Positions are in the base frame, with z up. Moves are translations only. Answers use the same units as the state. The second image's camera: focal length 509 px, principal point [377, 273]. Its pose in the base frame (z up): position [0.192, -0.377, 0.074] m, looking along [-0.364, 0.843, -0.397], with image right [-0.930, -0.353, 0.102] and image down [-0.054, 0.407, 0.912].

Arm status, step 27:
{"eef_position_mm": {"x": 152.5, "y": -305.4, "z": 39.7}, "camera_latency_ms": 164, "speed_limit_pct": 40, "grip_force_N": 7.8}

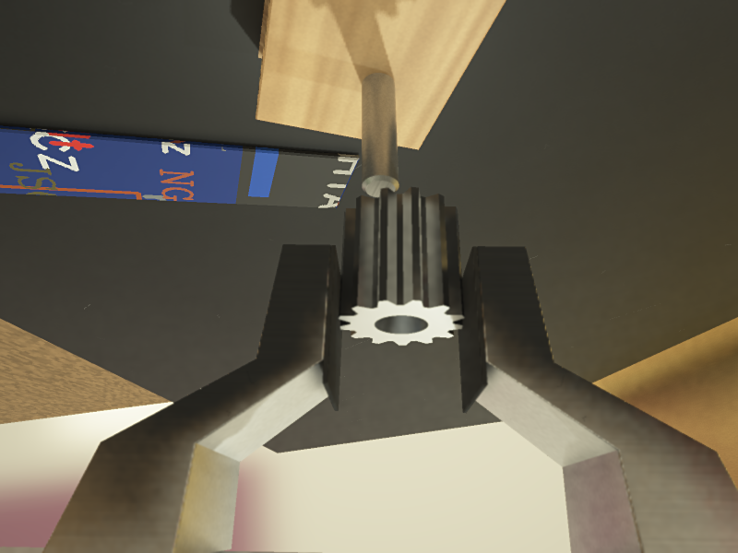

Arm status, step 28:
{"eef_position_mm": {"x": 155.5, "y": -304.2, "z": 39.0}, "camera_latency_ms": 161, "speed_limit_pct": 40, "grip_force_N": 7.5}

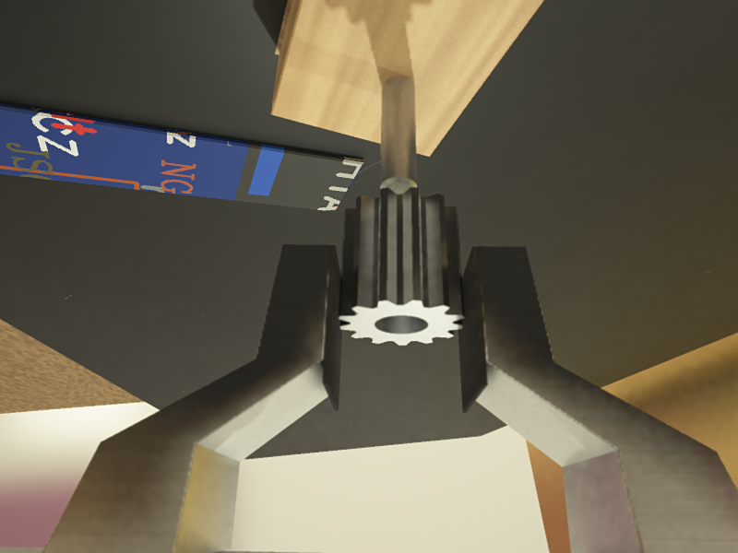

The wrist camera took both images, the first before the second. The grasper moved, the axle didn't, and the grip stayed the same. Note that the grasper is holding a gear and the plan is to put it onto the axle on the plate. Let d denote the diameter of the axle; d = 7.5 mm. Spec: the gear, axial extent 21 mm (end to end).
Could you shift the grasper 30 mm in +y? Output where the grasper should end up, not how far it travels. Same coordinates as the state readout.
{"x": 155.5, "y": -274.2, "z": 39.0}
